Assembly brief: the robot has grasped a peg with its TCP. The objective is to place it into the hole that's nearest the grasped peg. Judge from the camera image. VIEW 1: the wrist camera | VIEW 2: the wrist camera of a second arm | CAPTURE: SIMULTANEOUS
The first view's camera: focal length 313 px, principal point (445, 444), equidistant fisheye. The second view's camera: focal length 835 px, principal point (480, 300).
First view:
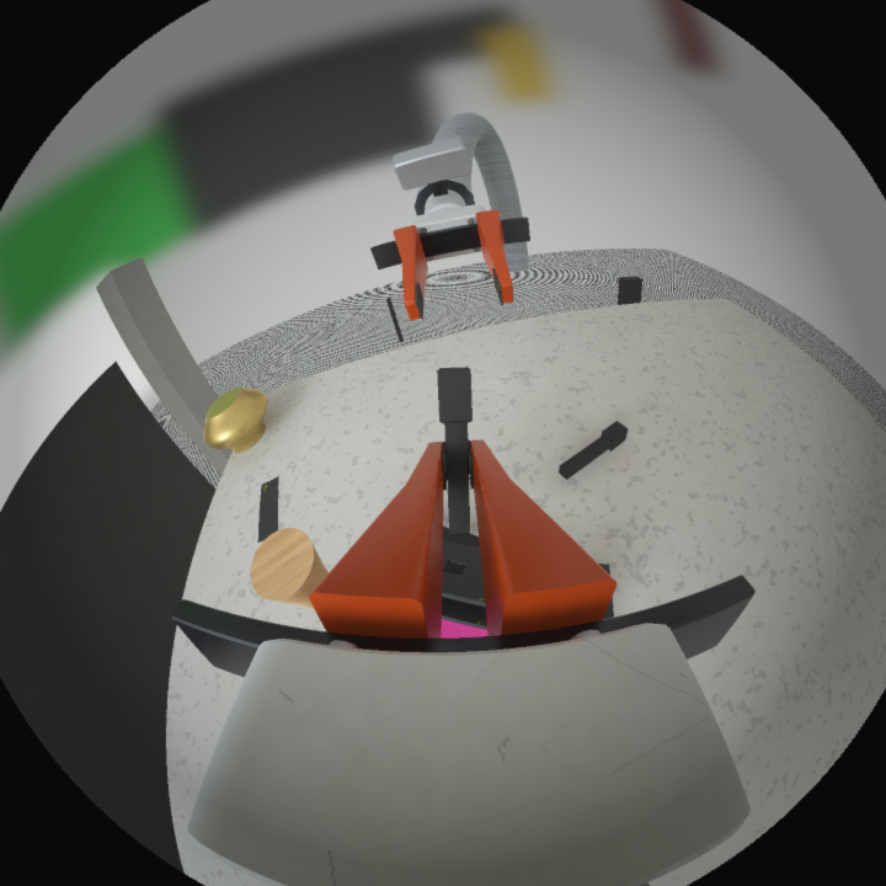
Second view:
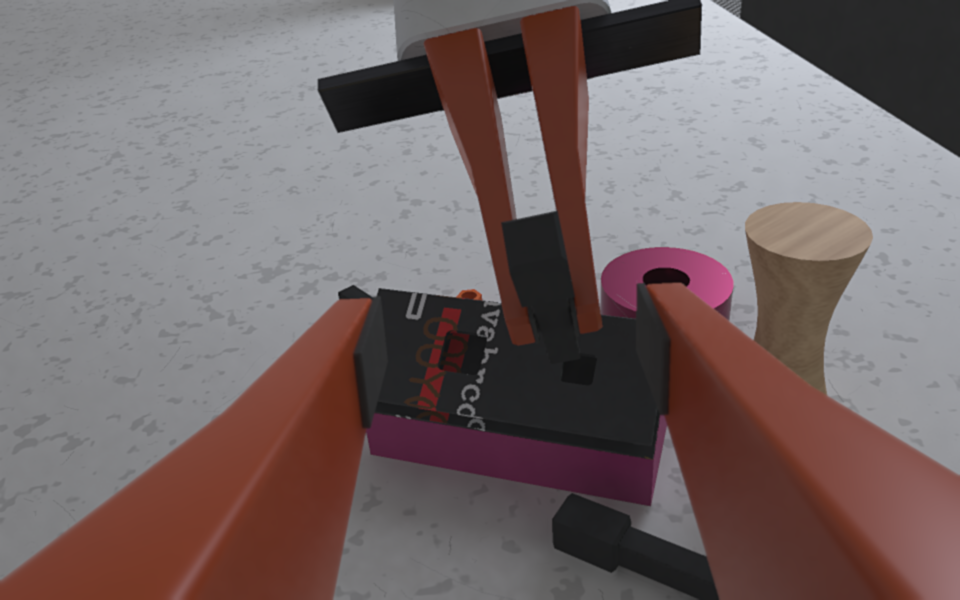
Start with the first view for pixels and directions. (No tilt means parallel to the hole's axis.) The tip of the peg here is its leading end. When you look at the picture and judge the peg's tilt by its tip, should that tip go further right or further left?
The tip should go further left.
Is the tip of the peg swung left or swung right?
It's swung right.
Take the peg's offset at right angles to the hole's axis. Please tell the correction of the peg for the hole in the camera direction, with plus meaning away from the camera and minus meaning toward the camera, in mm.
-1.1 mm
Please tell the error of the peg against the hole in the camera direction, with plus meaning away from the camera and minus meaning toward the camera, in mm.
+1.1 mm
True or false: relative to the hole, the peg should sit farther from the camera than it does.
False
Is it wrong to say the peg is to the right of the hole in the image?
No
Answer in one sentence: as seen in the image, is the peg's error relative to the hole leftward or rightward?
Its error is rightward.
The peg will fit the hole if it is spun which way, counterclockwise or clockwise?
clockwise
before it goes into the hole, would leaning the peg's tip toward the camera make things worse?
yes
